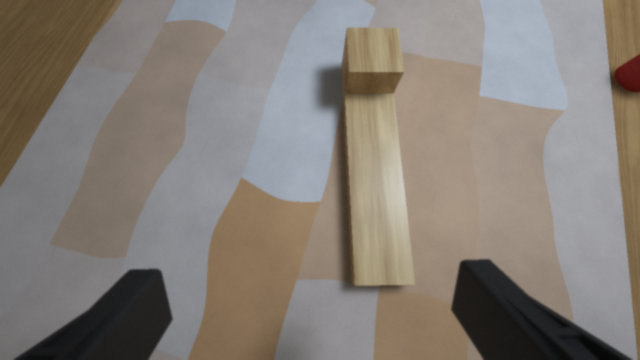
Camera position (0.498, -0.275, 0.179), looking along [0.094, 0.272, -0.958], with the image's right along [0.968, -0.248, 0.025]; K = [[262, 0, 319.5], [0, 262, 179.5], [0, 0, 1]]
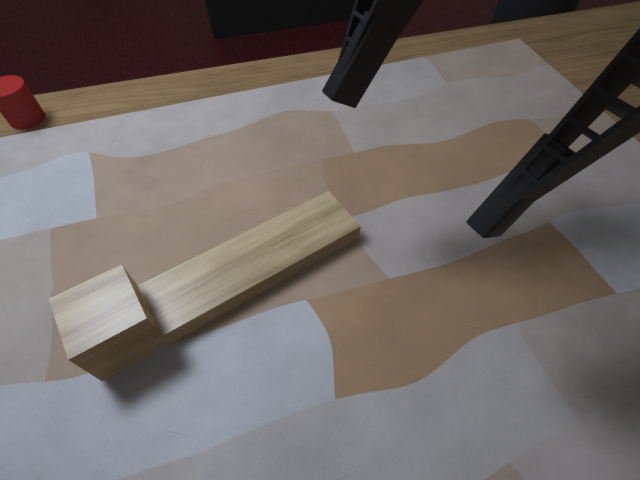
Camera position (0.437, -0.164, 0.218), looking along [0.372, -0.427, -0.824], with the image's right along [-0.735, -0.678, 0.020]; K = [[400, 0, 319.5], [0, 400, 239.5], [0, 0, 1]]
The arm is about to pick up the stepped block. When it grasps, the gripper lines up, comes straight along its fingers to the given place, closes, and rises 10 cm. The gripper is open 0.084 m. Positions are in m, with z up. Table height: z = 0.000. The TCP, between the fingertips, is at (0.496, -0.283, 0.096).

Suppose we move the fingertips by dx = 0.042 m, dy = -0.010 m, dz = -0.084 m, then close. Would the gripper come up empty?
No

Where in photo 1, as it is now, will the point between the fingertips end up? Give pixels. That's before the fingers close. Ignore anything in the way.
(384, 273)

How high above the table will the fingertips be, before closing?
0.012 m
